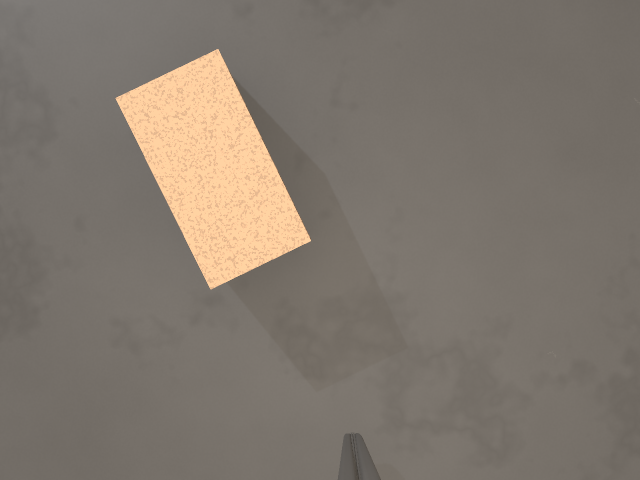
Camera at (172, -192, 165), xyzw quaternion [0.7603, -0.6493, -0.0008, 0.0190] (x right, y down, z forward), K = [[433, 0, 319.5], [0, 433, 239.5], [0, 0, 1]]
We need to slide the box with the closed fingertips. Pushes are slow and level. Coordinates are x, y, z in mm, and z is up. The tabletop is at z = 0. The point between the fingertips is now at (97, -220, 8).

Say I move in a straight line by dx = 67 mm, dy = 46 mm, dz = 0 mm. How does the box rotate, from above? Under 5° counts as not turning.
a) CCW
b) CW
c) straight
c

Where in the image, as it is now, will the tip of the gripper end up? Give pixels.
(255, 240)

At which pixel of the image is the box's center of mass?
(221, 174)
